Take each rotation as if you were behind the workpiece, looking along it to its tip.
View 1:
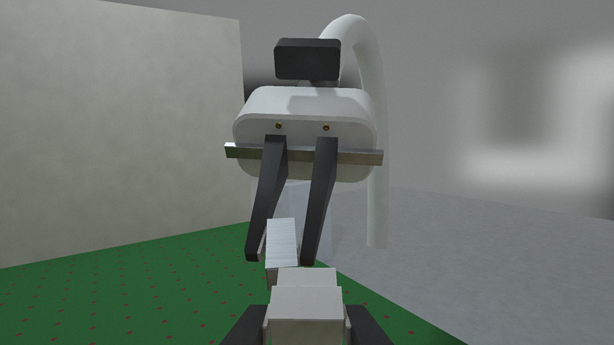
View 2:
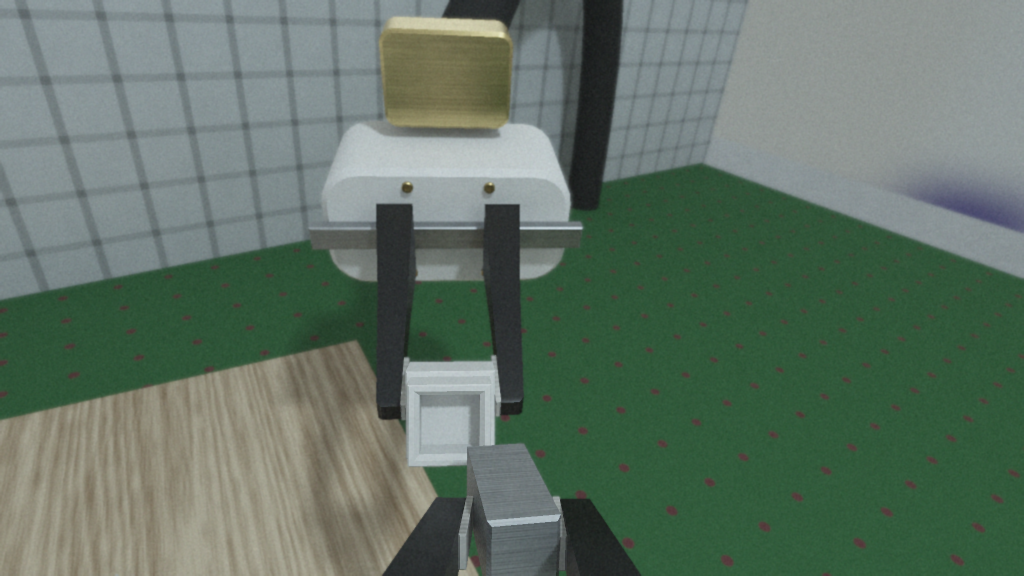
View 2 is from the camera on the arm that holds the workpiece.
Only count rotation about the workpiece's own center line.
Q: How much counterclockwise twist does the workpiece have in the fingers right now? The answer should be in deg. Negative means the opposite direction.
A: -1
